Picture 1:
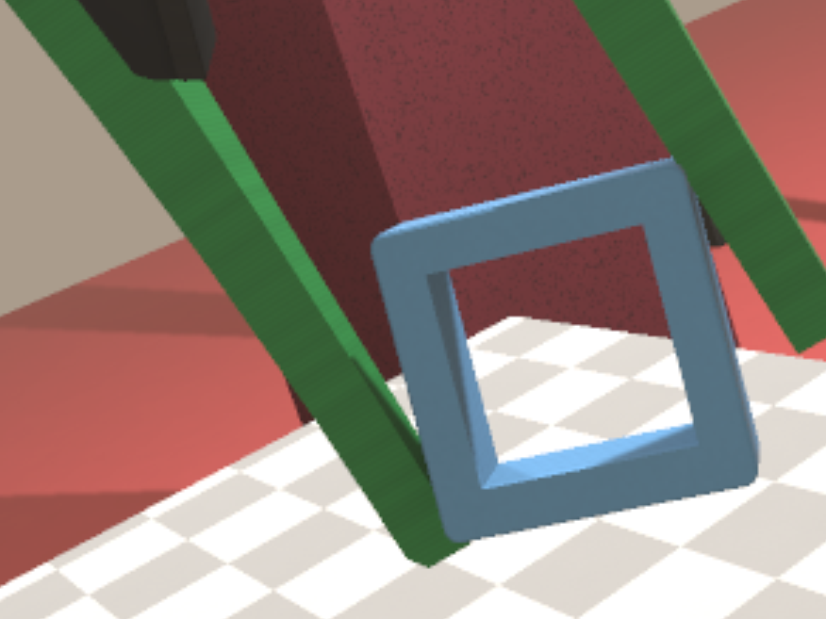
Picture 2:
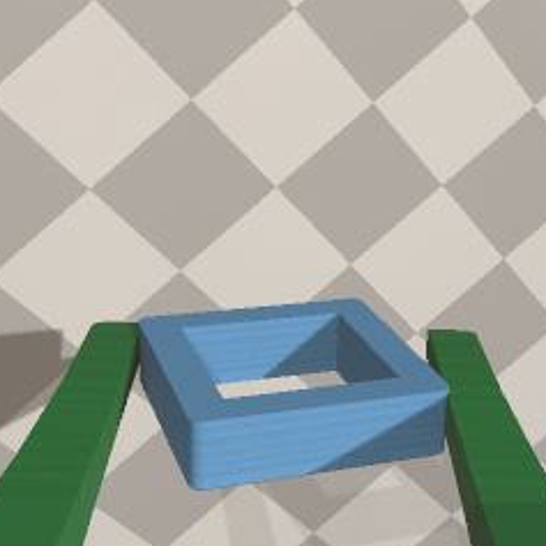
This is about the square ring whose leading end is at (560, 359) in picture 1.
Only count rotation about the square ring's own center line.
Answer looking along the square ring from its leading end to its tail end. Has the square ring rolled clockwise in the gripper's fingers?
yes
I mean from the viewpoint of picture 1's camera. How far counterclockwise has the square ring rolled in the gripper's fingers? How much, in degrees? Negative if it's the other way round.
-18
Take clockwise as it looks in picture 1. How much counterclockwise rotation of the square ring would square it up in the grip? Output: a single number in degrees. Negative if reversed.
18
